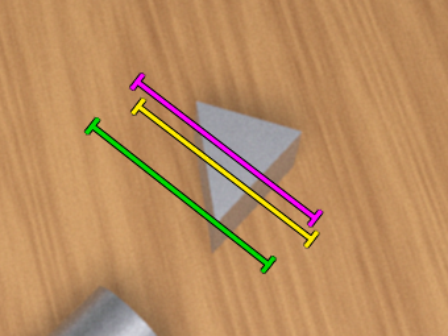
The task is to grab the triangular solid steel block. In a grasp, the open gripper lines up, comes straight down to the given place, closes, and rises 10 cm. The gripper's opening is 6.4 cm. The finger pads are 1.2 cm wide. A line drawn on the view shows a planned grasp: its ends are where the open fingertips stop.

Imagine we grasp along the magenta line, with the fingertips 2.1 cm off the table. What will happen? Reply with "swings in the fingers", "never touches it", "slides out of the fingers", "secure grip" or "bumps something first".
secure grip
